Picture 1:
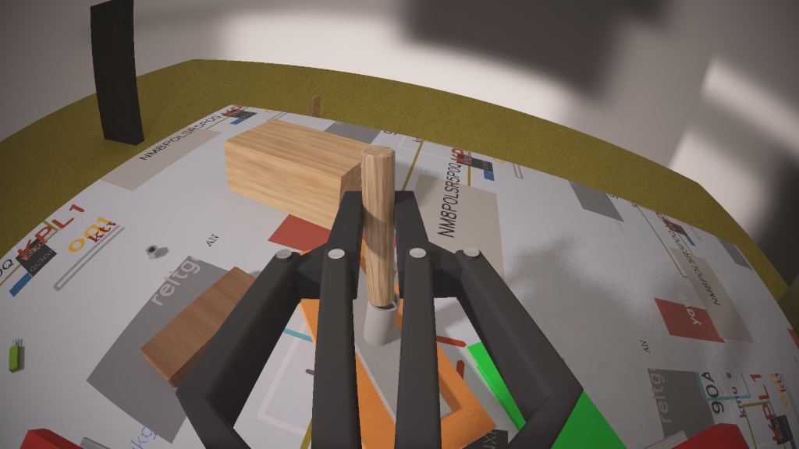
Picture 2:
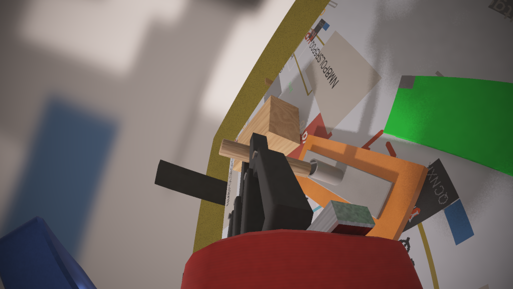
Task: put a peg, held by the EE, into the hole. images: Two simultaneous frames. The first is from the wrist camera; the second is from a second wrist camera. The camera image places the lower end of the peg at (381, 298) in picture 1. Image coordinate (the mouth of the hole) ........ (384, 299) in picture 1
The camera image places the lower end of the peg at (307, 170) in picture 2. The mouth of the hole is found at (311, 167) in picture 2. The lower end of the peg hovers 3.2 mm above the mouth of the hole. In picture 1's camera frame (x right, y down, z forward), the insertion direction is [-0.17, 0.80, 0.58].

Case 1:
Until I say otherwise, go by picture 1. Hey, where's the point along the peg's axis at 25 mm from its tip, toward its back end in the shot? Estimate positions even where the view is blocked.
(379, 254)
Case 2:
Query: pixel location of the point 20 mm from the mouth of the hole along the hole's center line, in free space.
(391, 269)
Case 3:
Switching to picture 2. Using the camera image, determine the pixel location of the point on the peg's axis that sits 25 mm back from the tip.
(279, 162)
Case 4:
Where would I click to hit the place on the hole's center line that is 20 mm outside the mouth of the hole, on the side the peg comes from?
(291, 159)
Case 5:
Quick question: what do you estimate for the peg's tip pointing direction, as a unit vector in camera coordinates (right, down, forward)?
[0.95, 0.27, 0.18]
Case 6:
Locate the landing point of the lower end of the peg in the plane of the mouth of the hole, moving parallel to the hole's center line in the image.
(311, 171)
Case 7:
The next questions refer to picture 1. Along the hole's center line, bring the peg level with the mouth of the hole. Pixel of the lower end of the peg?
(380, 302)
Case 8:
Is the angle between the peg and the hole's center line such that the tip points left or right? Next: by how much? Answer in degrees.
9.3° right
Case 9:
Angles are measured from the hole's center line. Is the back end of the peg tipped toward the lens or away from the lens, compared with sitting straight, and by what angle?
Away from the lens, 4.0°
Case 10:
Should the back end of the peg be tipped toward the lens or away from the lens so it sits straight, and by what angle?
Toward the lens, 4.0°
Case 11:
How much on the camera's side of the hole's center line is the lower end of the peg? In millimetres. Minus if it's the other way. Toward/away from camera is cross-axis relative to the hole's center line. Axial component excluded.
2.7
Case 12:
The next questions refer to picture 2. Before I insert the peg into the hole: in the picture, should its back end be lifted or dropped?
Lifted
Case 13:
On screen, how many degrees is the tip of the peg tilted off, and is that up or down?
4.7°, up
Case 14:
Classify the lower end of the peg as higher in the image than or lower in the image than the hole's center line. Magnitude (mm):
3.1 mm lower
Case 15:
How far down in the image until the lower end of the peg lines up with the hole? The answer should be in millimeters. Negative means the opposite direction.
-3.1
